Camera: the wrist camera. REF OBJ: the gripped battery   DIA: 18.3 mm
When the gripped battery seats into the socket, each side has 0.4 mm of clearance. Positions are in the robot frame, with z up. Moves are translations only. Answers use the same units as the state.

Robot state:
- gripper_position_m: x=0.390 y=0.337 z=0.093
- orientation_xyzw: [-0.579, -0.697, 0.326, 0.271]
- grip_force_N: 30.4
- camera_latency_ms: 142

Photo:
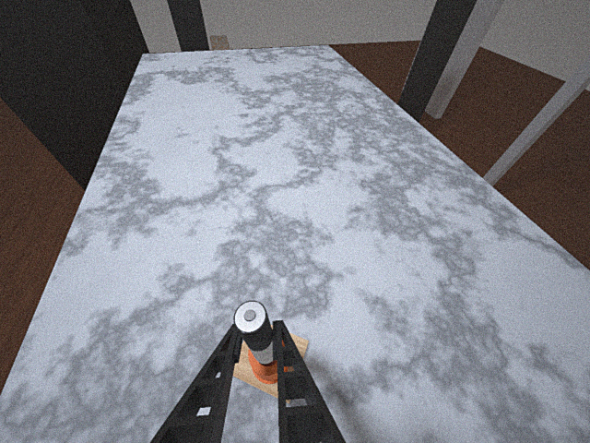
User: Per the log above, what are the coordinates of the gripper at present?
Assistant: x=0.390 y=0.337 z=0.093
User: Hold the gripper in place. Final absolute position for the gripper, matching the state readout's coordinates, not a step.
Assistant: x=0.390 y=0.337 z=0.093
